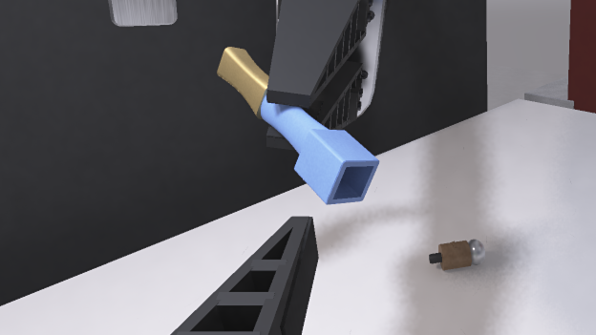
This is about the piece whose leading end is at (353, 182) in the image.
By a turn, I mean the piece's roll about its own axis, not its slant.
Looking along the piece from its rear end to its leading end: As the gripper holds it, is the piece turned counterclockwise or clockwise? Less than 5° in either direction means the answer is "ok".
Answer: counterclockwise

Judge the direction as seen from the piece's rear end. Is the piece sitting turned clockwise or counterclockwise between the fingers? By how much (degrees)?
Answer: 20° counterclockwise
